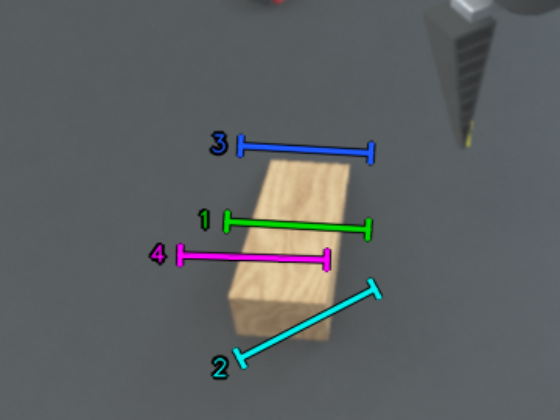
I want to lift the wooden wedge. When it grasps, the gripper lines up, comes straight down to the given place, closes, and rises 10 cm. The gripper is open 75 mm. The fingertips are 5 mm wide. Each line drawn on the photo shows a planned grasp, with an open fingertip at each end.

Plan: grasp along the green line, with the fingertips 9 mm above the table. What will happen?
It's held firmly, and lifts cleanly.
